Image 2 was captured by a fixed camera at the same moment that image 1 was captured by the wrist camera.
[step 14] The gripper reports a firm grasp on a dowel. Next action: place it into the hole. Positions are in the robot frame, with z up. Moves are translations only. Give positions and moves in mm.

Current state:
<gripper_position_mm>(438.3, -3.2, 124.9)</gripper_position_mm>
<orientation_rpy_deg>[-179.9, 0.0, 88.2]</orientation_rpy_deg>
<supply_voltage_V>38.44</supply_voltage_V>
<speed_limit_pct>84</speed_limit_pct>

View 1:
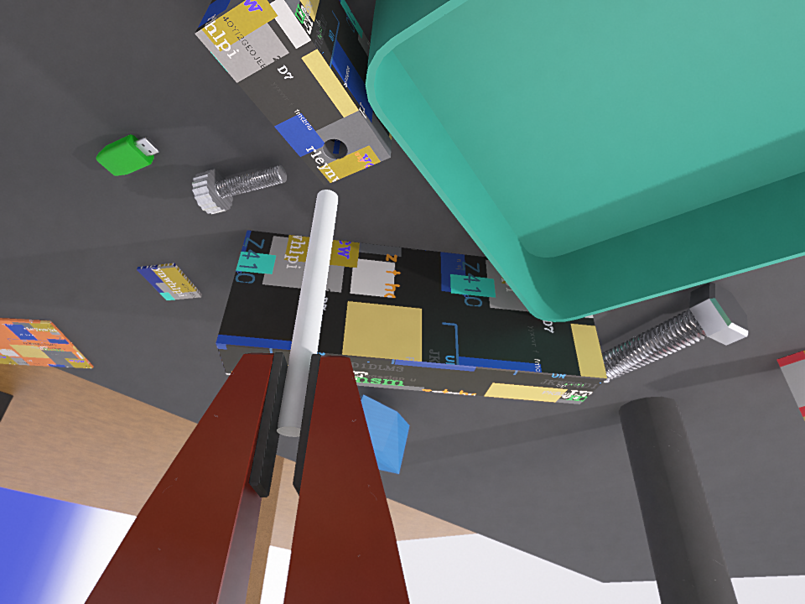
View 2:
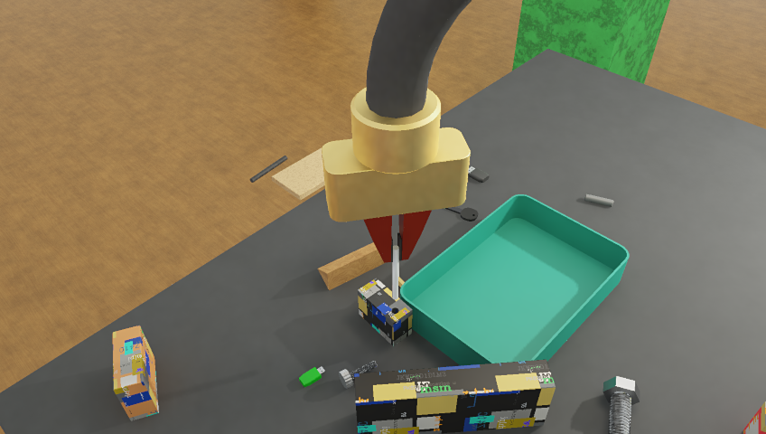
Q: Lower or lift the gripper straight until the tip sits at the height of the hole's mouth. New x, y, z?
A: (438.3, -3.2, 102.0)
